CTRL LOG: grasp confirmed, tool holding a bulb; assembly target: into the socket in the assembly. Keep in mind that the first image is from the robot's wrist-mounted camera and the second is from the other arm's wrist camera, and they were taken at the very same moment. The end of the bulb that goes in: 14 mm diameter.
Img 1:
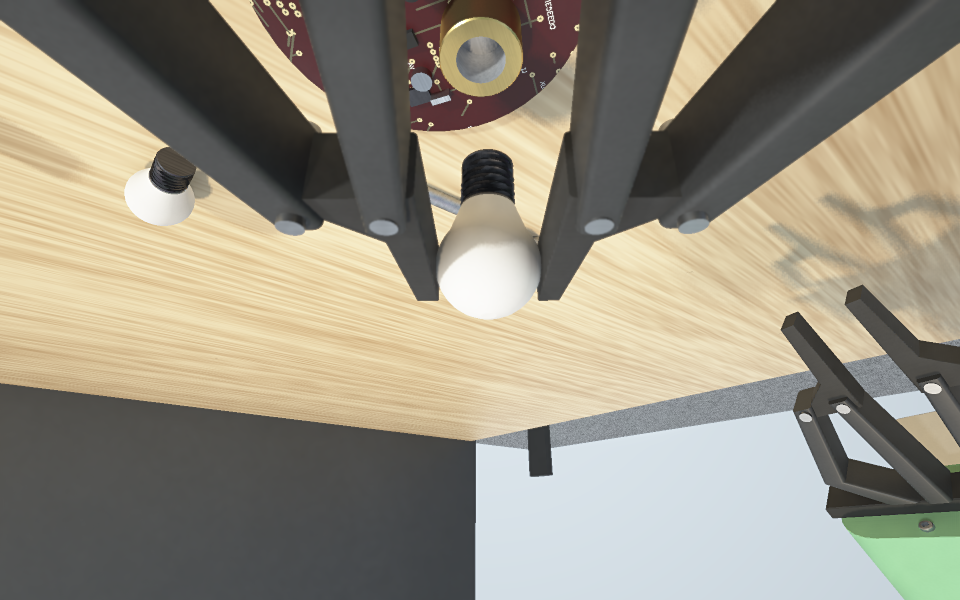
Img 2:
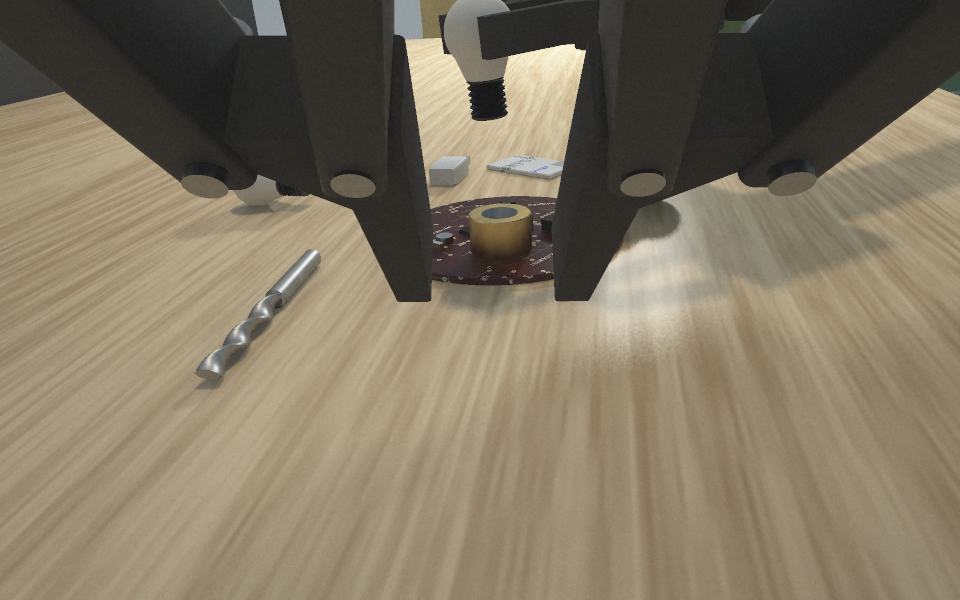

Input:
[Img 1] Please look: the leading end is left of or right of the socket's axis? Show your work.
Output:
Leading end at [487, 165], socket at [480, 61]
Gap along the axis ≈ 38.2 mm
Pushed straight in, it lands at [486, 70]
Its miss has a component of 5.5 px right
Scale that way ≈ 3.34 px/mm
Offset = 5.5 / 3.34 = 1.6 mm
Answer: right
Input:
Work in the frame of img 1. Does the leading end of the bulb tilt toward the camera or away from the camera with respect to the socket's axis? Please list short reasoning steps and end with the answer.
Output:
If it were straight, the bulb would be seen about 46° from end-on
It's seen about 50° from end-on
Its back end leans 50 - 46 = 4° away from the camera, so its leading end points toward the camera
Answer: toward
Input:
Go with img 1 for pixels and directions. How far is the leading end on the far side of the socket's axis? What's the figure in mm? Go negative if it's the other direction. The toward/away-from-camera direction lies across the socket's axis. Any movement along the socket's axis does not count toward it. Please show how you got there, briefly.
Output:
Img 1: leading end at [487, 165], socket at [480, 61]
Img 2: leading end at [489, 116], socket at [499, 212]
Let g be the gap along the axis, d the offset away from img 1's camera, and s the offset to the right in img 1
s ≈ 1.7 mm
In img 1 it looks 24.1 mm out along the axis: 0.57 g + 0.82 d - 0.01 s = 24.1
In img 2 it looks 35.4 mm out along the axis: 0.95 g - 0.15 d - 0.27 s = 35.4
Solving: g = 38.2 mm, d = 2.9 mm
Answer: 2.9
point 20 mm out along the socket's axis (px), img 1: [480, 108]
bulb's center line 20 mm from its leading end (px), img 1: [488, 231]
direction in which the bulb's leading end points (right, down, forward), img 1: [0.00, -0.92, 0.38]
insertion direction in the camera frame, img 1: [0.00, -0.89, 0.45]
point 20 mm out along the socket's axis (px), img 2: [497, 163]
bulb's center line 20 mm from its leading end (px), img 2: [482, 60]
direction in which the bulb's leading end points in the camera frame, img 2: [0.13, 0.88, 0.46]
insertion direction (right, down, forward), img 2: [0.06, 0.90, 0.43]
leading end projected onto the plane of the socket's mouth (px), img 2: [495, 215]
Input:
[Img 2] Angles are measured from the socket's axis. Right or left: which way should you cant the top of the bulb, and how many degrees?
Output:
Right, 4 degrees
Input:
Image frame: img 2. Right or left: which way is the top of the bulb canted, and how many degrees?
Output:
Left, 4 degrees
